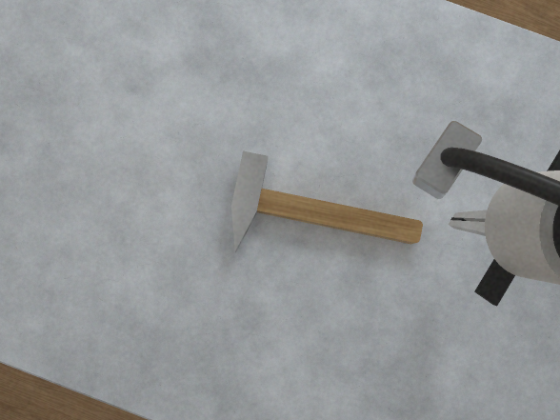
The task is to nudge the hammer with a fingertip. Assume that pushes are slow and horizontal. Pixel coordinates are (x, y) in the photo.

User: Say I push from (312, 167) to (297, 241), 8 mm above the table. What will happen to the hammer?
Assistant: It slides, and turns clockwise by about 40° (seen from above).
